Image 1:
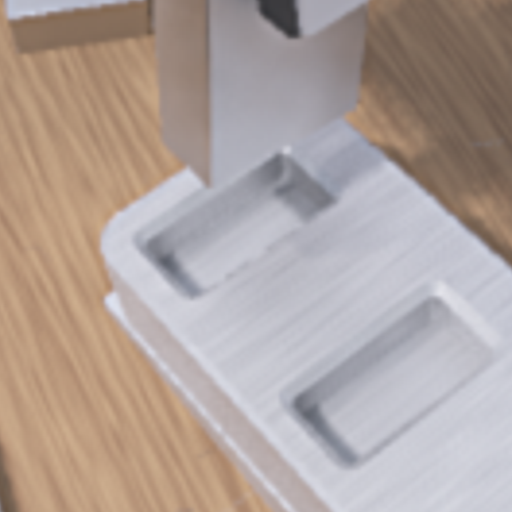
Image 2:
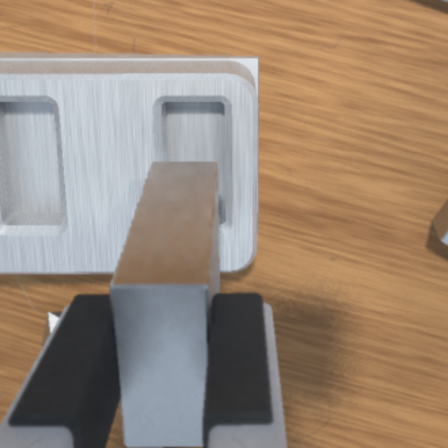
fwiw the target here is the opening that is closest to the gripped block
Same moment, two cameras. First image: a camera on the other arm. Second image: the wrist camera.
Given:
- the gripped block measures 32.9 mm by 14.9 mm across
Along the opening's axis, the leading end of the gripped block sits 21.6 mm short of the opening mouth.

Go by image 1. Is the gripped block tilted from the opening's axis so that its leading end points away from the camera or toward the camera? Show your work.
If it were straight, the gripped block would be seen about 40° from end-on
It's seen about 44° from end-on
Its back end leans 44 - 40 = 4° away from the camera, so its leading end points toward the camera
Answer: Toward

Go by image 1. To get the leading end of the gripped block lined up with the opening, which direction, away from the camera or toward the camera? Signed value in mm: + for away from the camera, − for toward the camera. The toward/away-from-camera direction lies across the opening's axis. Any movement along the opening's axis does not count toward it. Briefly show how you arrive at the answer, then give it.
Image 1: leading end at (260, 124), opening at (238, 215)
Image 2: leading end at (186, 226), opening at (193, 167)
Let g be the gap along the axis, d the offset away from image 1's camera, and s the offset to the right in image 1
s ≈ 6.3 mm
In image 1 it looks 15.4 mm out along the axis: 0.59 g + 0.81 d - 0.02 s = 15.4
In image 2 it looks 1.3 mm across the axis (right is positive): 0.95 d - 0.32 s = 1.3
Solving: g = 21.5 mm, d = 3.5 mm
Answer: -3.5

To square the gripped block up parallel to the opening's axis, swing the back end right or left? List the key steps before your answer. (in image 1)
Leading end at (260, 124)
20 mm back along its center line: (263, 41)
If it were straight, that would be at (251, 47)
The difference has a component of 12.4 px right
At about 6.14 px/mm, that's 12.4 / 6.14 = 2.0 mm
Its back end leans asin(2.0 / 20) = 6° that way, so its leading end points left
Answer: Left

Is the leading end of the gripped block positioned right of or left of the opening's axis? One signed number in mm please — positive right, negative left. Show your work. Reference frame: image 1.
Leading end at (260, 124), opening at (238, 215)
Gap along the axis ≈ 21.6 mm
Pushed straight in, it lands at (269, 195)
Its miss has a component of 33.2 px right
Scale that way ≈ 5.27 px/mm
Offset = 33.2 / 5.27 = 6.3 mm
Answer: 6.3
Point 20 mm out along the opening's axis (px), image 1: (228, 149)
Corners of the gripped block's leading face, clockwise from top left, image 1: (163, 141), (305, 65), (355, 108), (211, 189)
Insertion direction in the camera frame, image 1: [0.07, 0.45, 0.89]
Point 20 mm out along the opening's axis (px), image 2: (187, 194)
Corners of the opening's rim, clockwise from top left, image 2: (160, 103), (224, 103), (225, 227), (164, 227)
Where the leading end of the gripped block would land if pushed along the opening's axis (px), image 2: (193, 193)
